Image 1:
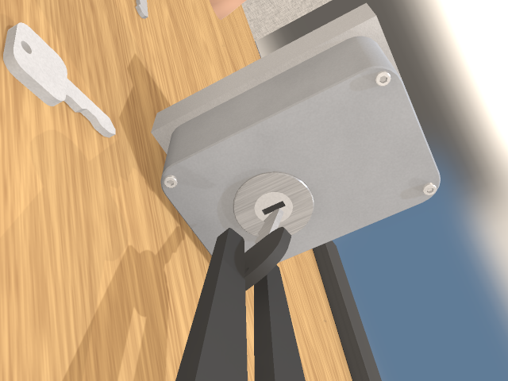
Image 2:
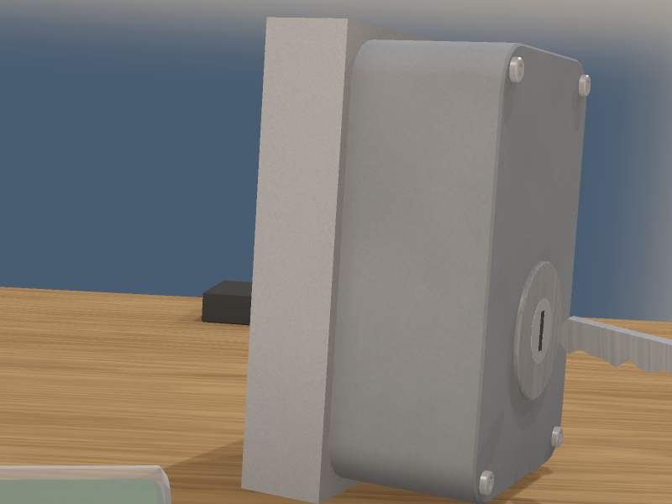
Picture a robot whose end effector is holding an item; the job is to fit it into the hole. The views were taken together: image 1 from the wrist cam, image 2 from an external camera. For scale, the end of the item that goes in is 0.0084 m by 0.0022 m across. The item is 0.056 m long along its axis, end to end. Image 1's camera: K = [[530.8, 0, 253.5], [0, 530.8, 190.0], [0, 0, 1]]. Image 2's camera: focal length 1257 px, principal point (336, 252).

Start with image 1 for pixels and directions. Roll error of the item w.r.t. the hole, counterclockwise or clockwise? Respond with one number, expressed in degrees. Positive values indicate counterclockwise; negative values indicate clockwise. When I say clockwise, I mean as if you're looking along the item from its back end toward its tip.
16
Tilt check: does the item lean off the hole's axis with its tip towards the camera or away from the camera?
Away
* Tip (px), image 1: (274, 214)
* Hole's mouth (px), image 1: (273, 207)
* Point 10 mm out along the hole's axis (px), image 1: (275, 223)
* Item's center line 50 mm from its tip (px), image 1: (247, 275)
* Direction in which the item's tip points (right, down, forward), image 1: [0.19, -0.31, 0.93]
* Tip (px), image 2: (559, 332)
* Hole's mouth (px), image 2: (541, 330)
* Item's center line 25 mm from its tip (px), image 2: (661, 359)
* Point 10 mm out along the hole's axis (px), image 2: (586, 336)
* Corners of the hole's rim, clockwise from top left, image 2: (541, 311), (544, 310), (541, 350), (537, 351)
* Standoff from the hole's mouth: 4 mm
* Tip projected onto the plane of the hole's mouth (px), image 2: (541, 330)
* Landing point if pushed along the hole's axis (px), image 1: (273, 207)
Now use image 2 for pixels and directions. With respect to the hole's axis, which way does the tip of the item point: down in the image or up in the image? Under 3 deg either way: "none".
Up
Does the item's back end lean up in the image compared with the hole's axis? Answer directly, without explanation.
No
